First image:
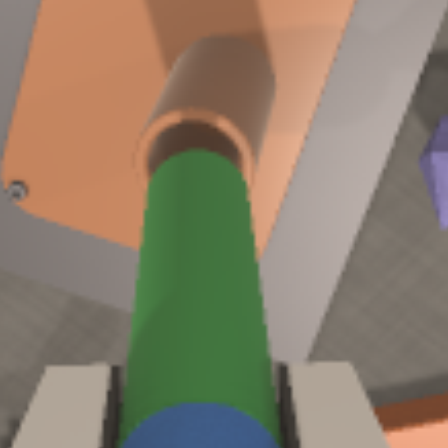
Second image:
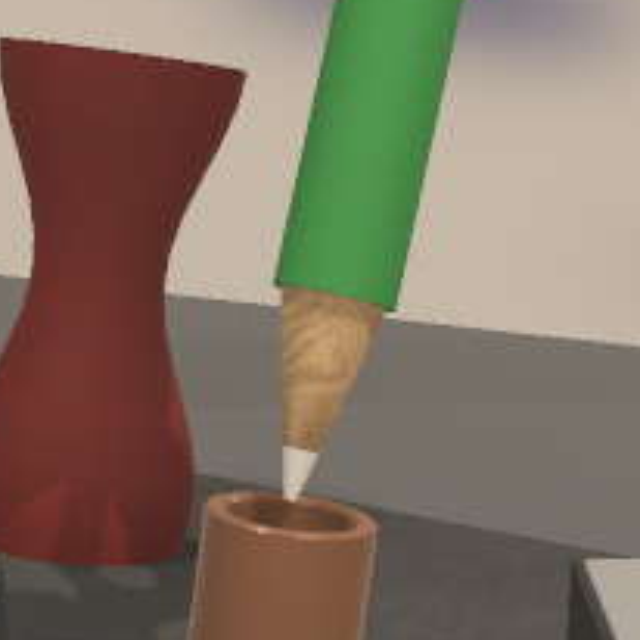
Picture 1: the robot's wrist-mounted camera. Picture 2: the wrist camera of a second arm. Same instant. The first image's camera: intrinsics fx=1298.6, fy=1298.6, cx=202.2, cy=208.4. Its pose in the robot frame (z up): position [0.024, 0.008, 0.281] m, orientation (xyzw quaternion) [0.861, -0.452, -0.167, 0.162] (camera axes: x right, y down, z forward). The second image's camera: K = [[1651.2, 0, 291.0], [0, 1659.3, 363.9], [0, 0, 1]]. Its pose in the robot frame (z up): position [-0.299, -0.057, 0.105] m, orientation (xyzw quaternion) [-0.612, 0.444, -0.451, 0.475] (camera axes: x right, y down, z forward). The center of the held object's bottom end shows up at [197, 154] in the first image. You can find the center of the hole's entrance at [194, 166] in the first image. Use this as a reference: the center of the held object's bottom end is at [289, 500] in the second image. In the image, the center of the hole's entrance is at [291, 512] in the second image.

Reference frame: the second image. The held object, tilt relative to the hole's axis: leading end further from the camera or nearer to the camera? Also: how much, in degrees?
Nearer, 10 degrees

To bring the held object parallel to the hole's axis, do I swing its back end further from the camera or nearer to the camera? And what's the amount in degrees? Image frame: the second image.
Nearer, 10 degrees

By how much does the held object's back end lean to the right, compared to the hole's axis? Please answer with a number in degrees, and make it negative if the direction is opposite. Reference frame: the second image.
5

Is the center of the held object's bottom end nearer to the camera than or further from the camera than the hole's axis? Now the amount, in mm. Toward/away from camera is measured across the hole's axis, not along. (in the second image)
Further, 3.1 mm
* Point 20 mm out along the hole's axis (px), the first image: [177, 210]
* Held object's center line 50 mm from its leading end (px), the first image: [198, 241]
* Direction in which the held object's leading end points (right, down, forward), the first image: [-0.01, -0.31, 0.95]
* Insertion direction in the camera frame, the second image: [-0.13, 0.98, 0.14]
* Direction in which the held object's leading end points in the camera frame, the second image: [-0.21, 0.98, -0.04]
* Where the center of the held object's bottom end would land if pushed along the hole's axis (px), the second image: [288, 507]
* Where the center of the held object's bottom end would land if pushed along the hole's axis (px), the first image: [198, 151]

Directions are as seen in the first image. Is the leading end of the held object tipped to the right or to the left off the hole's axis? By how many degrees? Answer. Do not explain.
Left, 6 degrees

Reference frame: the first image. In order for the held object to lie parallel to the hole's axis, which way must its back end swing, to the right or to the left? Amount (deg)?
Left, 6 degrees
